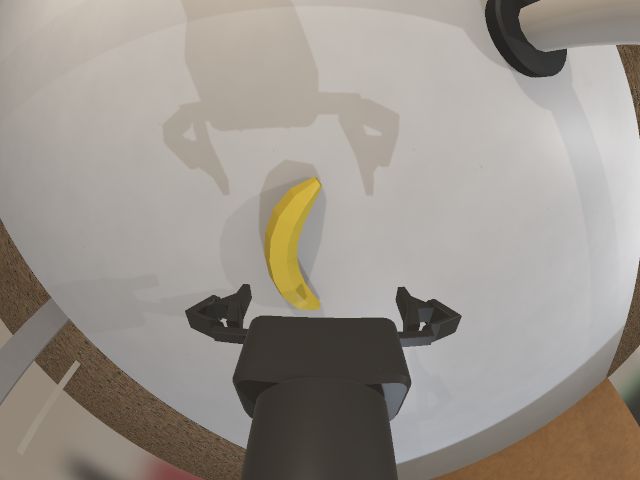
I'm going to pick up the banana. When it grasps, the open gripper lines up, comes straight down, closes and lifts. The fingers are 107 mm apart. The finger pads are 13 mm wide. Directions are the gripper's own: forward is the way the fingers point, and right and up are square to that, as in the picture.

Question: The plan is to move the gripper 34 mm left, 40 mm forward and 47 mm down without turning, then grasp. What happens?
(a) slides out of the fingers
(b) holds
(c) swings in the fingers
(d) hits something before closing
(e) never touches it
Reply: a

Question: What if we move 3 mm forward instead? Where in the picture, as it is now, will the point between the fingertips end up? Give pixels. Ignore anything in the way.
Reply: [323, 291]

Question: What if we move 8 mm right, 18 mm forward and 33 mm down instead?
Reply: [332, 312]

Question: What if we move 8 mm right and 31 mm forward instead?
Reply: [334, 271]

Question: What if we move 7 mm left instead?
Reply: [313, 293]

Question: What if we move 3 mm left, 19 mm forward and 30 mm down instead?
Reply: [320, 308]

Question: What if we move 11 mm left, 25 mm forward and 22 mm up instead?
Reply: [309, 250]

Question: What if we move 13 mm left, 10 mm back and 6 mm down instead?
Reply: [304, 308]
